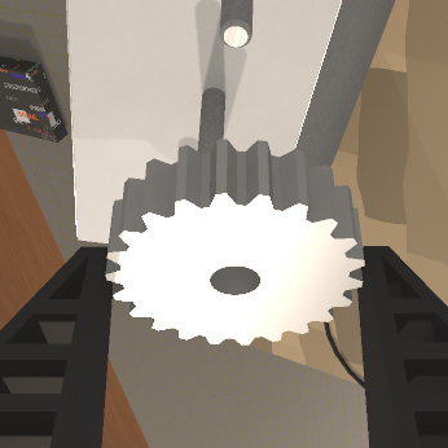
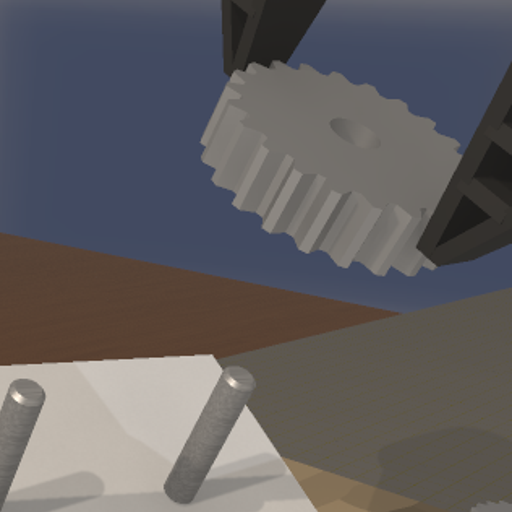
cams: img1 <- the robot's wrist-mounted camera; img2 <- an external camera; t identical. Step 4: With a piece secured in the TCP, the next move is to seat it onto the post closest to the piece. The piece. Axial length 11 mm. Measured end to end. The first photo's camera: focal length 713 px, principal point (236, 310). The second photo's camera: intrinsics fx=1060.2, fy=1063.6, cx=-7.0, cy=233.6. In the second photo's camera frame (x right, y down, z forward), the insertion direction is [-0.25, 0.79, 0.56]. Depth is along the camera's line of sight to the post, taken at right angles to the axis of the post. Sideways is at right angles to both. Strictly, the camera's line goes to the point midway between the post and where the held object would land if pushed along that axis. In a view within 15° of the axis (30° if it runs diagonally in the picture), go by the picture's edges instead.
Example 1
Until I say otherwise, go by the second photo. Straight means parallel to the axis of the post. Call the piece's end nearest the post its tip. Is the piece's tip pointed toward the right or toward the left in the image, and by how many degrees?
Toward the left, 1.5°
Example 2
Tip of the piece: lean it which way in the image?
Right
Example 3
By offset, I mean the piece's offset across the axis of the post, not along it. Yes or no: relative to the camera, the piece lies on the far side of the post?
No
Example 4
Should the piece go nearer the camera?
No
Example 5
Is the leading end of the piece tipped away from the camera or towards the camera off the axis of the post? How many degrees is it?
0.9° away
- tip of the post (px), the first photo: (235, 36)
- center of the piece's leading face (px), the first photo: (235, 229)
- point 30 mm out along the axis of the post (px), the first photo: (231, 137)
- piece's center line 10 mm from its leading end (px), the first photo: (235, 274)
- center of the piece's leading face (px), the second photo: (324, 188)
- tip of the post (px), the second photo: (241, 375)
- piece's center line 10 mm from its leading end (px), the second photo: (351, 140)
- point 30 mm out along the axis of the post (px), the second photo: (303, 258)
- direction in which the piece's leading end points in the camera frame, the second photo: [-0.27, 0.77, 0.58]
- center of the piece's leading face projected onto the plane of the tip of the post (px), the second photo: (220, 385)
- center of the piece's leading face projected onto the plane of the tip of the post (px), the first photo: (241, 62)
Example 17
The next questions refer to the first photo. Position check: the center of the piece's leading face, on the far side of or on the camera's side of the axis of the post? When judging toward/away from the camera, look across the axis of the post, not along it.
far side
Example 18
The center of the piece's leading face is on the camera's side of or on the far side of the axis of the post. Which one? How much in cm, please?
0.6 cm to the far side
